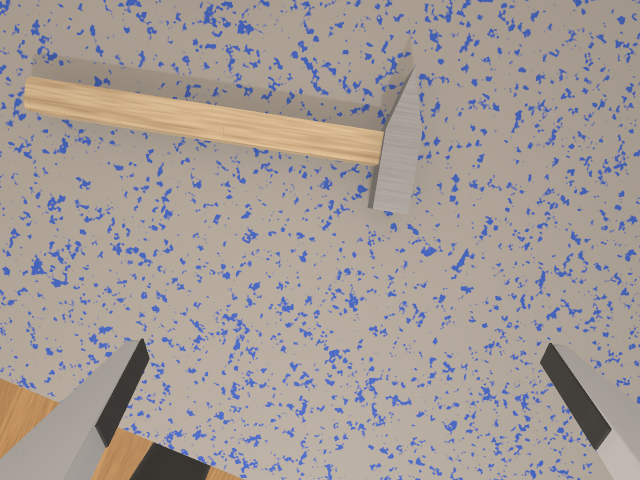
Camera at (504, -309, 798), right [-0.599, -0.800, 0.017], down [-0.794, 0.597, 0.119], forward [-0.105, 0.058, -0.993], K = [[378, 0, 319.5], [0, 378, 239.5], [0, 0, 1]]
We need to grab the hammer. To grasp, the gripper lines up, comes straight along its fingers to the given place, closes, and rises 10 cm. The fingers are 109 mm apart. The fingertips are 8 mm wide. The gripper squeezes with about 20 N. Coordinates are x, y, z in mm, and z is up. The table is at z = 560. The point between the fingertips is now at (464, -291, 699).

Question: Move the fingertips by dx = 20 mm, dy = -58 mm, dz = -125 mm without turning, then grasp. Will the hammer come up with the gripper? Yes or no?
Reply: Yes

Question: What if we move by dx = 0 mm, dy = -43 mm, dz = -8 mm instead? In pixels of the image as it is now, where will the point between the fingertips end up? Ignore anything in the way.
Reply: (464, 253)

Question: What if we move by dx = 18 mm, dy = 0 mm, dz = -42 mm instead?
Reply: (309, 269)

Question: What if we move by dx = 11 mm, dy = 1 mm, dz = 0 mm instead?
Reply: (321, 323)

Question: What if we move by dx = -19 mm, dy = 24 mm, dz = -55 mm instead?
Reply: (318, 364)

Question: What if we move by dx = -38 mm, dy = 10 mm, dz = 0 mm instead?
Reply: (398, 471)

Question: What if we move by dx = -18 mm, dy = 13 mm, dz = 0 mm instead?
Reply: (346, 426)

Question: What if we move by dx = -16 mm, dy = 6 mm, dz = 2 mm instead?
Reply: (365, 412)
